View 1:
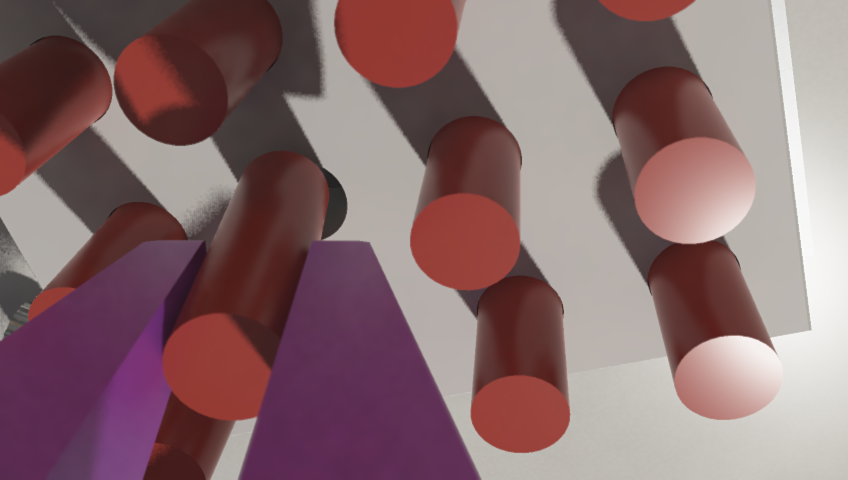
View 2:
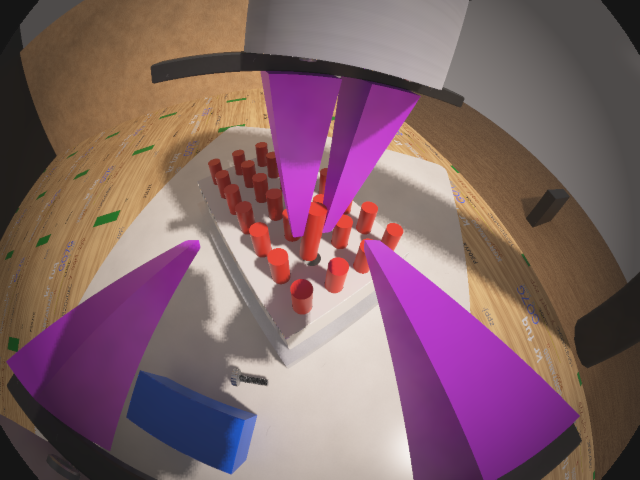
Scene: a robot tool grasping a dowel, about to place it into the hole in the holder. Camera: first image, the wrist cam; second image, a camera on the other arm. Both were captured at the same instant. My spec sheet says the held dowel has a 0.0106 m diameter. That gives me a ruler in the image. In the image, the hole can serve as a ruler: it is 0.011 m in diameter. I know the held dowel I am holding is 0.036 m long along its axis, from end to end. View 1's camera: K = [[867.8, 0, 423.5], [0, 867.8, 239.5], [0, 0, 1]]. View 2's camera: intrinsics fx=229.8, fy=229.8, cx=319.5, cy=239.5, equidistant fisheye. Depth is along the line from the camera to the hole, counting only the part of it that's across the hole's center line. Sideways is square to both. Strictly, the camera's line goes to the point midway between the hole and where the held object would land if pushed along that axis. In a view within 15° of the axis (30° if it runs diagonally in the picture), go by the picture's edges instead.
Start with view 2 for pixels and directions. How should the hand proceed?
Tilt the dowel's rear end 5° to the left and 4° nearer to the camera, pivoting on its tip. Shift the dowel 2 mm to the right and 2 mm nearer to the camera. Then guide it straight in.
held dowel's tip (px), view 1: (284, 192)
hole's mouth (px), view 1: (302, 202)
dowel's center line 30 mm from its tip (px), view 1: (240, 331)
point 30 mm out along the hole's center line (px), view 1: (230, 347)
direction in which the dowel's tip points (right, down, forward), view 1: [-0.02, -0.45, 0.89]
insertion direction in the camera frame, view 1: [0.10, -0.48, 0.87]
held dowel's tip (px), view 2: (308, 253)
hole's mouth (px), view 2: (311, 258)
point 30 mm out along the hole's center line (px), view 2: (313, 224)
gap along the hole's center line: 2 mm
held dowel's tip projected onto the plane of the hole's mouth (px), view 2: (308, 255)
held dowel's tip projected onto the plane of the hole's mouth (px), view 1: (288, 185)
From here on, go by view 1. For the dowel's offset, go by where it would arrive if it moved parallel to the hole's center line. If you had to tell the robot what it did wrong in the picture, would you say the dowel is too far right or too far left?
I'd say it's too far left.
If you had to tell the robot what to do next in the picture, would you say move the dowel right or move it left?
I'd say move it right.
